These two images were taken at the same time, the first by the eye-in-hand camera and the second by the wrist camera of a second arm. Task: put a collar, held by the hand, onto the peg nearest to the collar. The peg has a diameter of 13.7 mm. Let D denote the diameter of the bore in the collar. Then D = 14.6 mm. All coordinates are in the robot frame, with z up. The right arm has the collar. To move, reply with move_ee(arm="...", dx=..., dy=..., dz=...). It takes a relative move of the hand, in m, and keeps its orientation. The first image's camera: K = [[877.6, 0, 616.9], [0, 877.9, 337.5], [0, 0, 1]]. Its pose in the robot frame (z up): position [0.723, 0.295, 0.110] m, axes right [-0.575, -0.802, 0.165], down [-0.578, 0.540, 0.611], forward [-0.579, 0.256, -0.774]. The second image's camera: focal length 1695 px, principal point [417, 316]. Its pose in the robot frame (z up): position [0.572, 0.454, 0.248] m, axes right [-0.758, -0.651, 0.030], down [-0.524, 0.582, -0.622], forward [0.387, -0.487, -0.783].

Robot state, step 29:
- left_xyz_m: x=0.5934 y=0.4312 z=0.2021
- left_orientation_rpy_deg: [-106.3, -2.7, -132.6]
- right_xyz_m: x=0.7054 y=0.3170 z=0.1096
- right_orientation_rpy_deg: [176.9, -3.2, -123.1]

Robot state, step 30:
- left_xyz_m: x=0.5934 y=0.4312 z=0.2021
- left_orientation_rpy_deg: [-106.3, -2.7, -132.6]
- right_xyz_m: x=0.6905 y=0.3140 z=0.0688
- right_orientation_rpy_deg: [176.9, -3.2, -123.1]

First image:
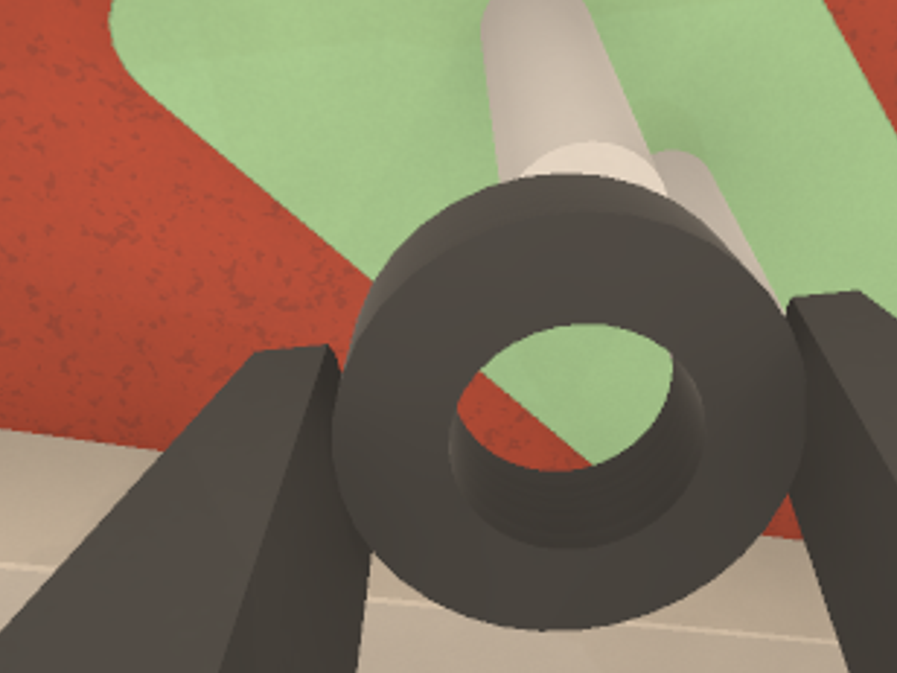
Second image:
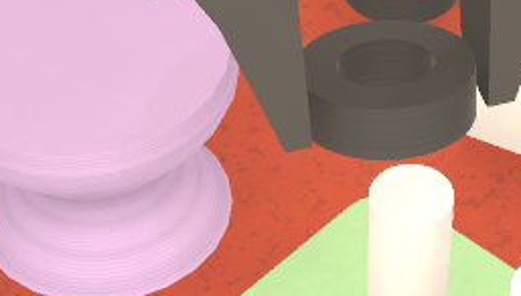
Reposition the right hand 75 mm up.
move_ee(arm="right", dx=0.0000, dy=0.0000, dz=0.0750)

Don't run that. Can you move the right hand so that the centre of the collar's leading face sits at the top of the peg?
move_ee(arm="right", dx=-0.0023, dy=-0.0036, dz=-0.0193)
